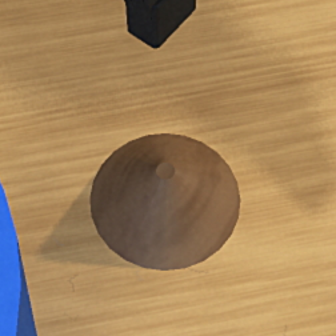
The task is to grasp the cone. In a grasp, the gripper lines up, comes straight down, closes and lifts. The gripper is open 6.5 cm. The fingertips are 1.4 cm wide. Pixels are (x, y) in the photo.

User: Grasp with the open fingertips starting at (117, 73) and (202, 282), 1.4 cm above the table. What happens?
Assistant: It slips out of the fingers as they lift.
